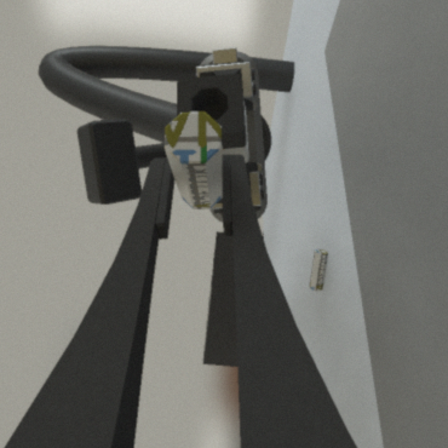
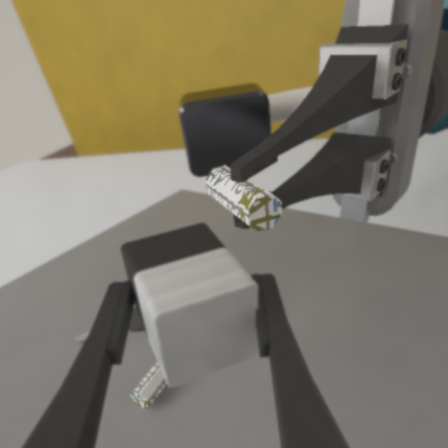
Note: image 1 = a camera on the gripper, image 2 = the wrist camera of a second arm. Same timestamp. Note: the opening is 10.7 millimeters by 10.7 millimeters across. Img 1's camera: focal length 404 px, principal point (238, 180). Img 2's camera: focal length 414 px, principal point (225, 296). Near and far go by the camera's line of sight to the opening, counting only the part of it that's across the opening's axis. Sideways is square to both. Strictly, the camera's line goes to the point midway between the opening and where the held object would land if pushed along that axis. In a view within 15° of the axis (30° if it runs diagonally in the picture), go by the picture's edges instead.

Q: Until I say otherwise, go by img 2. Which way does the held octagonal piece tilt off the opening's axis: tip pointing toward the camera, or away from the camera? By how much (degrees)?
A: 5.9° toward
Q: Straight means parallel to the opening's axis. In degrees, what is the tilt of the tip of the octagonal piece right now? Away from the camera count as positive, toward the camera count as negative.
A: -5.9°
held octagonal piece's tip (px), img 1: (201, 190)
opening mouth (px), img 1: (209, 104)
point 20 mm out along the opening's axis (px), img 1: (197, 63)
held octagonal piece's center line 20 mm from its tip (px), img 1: (196, 159)
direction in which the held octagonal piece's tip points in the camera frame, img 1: [-0.03, 0.33, 0.94]
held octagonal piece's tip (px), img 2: (265, 213)
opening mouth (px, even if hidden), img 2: (170, 269)
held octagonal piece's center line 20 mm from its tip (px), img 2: (233, 191)
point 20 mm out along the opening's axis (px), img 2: (146, 228)
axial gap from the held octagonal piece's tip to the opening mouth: 10 mm
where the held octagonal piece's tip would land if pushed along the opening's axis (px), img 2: (285, 231)
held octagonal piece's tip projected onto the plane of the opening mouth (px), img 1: (208, 201)
